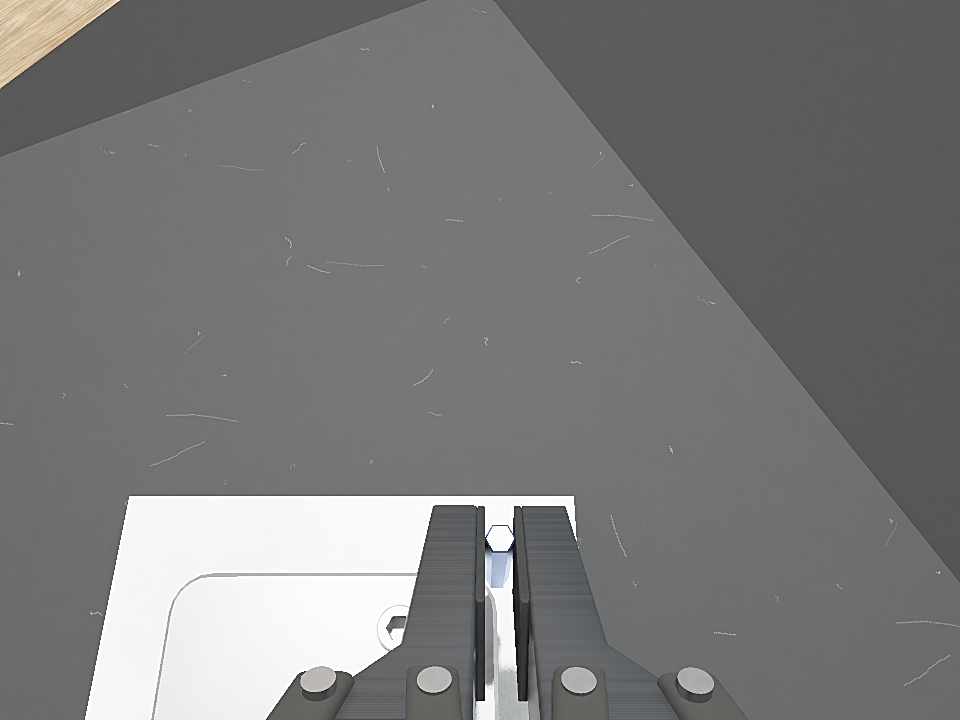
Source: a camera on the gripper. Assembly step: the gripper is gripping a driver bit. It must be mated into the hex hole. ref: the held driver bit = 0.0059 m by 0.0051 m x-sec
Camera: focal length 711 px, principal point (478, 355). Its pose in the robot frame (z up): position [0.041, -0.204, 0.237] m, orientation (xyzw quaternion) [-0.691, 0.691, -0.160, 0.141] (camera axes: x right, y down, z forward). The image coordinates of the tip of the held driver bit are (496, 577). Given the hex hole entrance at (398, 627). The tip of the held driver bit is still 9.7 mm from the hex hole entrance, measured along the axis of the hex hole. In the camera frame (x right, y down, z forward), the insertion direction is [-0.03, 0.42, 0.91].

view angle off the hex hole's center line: 6 degrees
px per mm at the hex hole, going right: 4.1
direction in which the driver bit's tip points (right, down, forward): [0.01, 0.43, 0.90]
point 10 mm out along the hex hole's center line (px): (395, 624)
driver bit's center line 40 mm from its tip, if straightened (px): (506, 549)
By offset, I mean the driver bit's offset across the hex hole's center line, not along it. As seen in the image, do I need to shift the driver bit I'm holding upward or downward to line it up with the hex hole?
downward
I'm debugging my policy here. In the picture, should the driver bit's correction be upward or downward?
Downward
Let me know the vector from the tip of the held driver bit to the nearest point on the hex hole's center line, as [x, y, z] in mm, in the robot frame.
[-10.8, 23.9, 0.0]
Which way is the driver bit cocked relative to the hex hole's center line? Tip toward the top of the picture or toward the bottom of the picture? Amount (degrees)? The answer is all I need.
down, 1 degree
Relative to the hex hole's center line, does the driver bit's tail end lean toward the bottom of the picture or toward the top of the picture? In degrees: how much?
up, 1 degree
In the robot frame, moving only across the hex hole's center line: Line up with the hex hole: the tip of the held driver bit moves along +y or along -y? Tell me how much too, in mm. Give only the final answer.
+y, 24 mm
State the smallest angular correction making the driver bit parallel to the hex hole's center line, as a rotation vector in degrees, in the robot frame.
[2, -1, 0]
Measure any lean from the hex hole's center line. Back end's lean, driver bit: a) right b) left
b
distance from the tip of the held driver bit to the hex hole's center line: 26 mm
